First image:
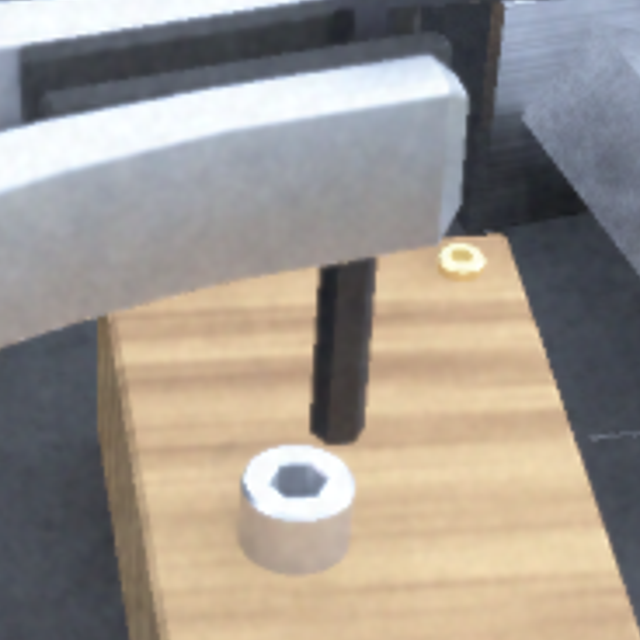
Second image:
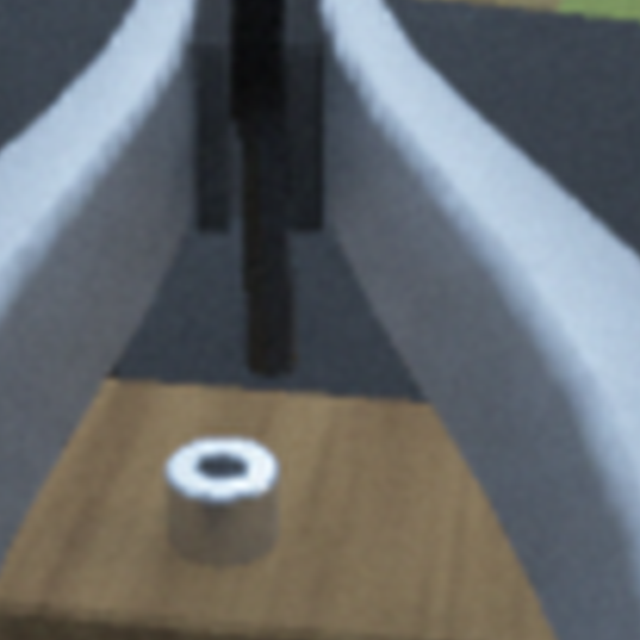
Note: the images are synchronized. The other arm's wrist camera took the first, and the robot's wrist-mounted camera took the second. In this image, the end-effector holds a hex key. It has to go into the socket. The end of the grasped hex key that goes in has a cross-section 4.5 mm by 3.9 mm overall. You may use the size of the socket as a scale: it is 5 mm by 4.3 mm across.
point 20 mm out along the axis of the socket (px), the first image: [310, 280]
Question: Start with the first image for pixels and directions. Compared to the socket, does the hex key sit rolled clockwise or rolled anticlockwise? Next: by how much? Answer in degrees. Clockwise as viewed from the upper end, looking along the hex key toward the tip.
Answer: 1° anticlockwise
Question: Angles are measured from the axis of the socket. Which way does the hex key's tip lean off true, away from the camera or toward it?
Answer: Toward
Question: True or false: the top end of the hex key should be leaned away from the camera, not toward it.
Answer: False
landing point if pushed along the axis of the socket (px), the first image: [330, 508]
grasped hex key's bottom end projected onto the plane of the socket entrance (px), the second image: [272, 456]
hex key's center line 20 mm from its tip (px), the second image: [263, 139]
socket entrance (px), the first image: [297, 479]
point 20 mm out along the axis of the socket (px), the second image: [221, 239]
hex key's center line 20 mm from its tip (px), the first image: [351, 216]
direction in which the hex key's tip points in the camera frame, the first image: [-0.02, 0.74, 0.68]
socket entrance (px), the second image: [222, 466]
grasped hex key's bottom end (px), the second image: [272, 368]
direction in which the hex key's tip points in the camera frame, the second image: [0.04, 0.98, 0.18]
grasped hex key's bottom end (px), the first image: [336, 432]
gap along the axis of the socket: 8 mm
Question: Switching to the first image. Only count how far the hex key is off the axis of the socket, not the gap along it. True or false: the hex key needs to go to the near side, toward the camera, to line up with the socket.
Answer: False
